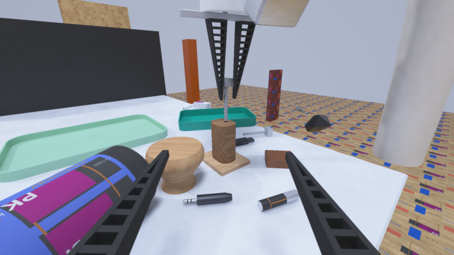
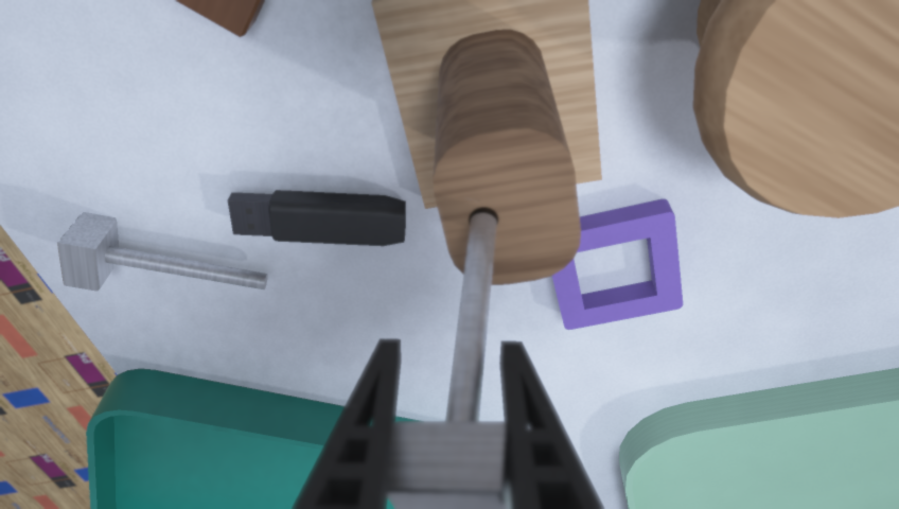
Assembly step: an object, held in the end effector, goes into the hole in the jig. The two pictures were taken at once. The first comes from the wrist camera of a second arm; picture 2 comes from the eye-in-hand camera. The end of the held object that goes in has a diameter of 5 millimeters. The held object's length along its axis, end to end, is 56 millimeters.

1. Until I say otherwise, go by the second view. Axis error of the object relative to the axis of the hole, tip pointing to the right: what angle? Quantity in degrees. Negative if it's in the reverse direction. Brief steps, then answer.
Tip at (483, 222)
50 mm back along its center line: (456, 471)
If it were straight, that would be at (495, 433)
The difference has a component of 42.2 px to the left
At about 7.29 px/mm, that's 42.2 / 7.29 = 5.8 mm
Its tail end leans asin(5.8 / 50) = 7° that way, so its tip points to the right
So: +7
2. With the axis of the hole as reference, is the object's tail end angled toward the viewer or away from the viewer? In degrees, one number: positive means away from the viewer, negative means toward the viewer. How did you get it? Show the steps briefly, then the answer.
Tip at (483, 222)
50 mm back along its center line: (456, 471)
If it were straight, that would be at (495, 433)
The difference has a component of 44.3 px away from the viewer
At about 4.61 px/mm, that's 44.3 / 4.61 = 9.6 mm
Its tail end leans asin(9.6 / 50) = 11° that way, so its tip points toward the viewer
So: +11
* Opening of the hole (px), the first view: (225, 121)
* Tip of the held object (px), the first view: (225, 121)
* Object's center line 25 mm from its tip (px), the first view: (225, 102)
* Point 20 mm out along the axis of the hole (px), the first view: (225, 107)
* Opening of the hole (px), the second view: (483, 219)
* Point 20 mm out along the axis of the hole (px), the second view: (487, 285)
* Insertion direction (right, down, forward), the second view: [0.01, -0.59, 0.80]
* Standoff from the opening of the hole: 0.7 mm
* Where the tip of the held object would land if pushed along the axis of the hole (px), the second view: (483, 220)
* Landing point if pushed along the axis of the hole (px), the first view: (225, 121)
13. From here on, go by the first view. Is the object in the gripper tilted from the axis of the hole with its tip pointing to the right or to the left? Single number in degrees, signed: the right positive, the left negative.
0
